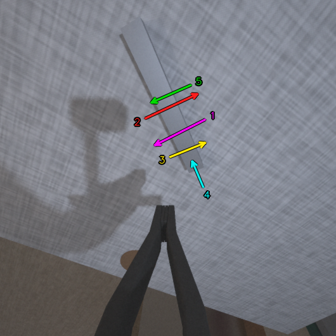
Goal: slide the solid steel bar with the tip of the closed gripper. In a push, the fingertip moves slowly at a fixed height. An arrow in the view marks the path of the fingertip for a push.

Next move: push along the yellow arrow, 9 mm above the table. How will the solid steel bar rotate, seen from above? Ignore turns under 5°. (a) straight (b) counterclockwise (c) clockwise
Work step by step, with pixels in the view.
The push goes from (170, 156) to (205, 142).
In the view, it goes mostly right.
The center of mass is at (169, 108).
The push's line passes below the center of mass.
Pushing right, below the center of mass, turns it counterclockwise.
Answer: b
